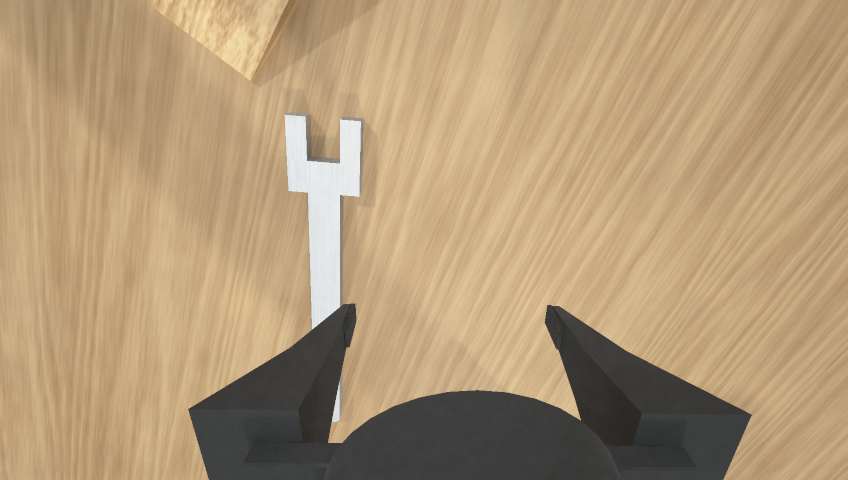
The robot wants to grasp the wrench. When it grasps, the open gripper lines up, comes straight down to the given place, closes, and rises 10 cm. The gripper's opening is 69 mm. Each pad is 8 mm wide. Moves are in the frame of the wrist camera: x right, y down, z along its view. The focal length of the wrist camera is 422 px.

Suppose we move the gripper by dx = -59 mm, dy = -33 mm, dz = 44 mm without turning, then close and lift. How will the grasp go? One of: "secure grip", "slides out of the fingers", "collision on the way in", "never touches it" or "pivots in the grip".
secure grip
